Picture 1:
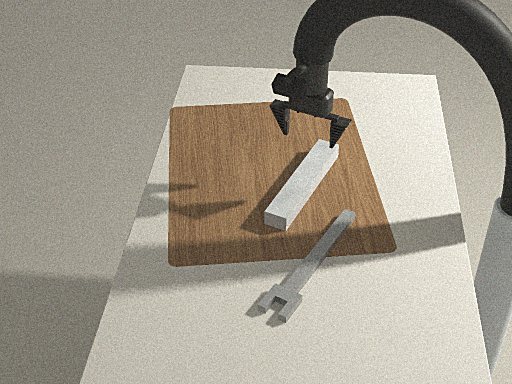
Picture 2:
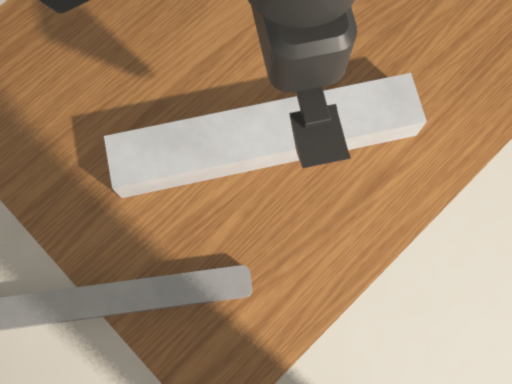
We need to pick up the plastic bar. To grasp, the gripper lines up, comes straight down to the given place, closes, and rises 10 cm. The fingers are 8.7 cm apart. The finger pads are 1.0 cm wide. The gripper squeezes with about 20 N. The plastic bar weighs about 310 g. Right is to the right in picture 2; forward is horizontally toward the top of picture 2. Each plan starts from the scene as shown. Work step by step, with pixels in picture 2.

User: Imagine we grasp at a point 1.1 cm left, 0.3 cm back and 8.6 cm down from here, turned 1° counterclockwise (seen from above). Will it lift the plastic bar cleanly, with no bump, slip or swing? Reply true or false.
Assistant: Open fingertips: (256, 86) and (280, 184)
Their height above the table: 2.2 cm
Way in: clear.
The fingers overlap it by 0.9 cm from their tips.
Width at the pads: 4.3 cm
Once gripped, the pads press on it head-on.
Weight: about 310 g
Center of mass: (265, 135), 0.2 cm horizontally from the middle of where it's gripped
The pads can hold that.
Answer: true

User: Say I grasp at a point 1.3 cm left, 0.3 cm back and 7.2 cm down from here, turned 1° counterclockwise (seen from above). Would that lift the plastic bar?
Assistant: Open fingertips: (254, 78) and (278, 179)
Their height above the table: 3.6 cm
Way in: clear.
Between the pads: nothing. They close 0.5 cm short of it.
Answer: No

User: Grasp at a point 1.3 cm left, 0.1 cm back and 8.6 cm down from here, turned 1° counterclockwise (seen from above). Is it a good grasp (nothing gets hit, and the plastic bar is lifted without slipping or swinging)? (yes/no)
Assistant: Open fingertips: (254, 84) and (278, 182)
Their height above the table: 2.2 cm
Way in: clear.
The fingers overlap it by 0.9 cm from their tips.
Width at the pads: 4.3 cm
Once gripped, the pads press on it head-on.
Weight: about 310 g
Center of mass: (265, 135), 0.1 cm horizontally from the middle of where it's gripped
The pads can hold that.
Answer: yes

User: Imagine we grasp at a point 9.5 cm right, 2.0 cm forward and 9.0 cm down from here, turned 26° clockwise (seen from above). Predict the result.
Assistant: Open fingertips: (387, 157) and (406, 63)
Their height above the table: 1.8 cm
Way in: clear.
The fingers overlap it by 1.3 cm from their tips.
Width at the pads: 5.2 cm
Once gripped, the pads press on it about 15° from head-on.
Weight: about 310 g
Center of mass: (265, 135), 11.2 cm horizontally from the middle of where it's gripped
That's more twist than the pads can resist.
Answer: It swings in the fingers, since they grip too far from its center of mass.

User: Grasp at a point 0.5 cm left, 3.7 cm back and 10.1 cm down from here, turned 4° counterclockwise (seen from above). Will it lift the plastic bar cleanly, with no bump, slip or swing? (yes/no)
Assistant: Open fingertips: (260, 132) and (291, 229)
Their height above the table: 0.7 cm
Way in: a finger hits the plastic bar at (254, 121).
Answer: no

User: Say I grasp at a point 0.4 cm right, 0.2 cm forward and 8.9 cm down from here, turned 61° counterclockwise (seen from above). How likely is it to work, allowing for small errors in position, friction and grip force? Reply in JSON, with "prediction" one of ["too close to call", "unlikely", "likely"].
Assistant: Open fingertips: (236, 115) and (338, 144)
Their height above the table: 1.9 cm
Way in: a finger hits the plastic bar at (233, 114).
Answer: {"prediction": "unlikely"}

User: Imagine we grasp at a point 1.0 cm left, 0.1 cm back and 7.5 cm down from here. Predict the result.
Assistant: Open fingertips: (258, 77) and (281, 177)
Their height above the table: 3.3 cm
Way in: clear.
Between the pads: nothing. They close 0.2 cm short of it.
Answer: The fingers miss it, and close on air.
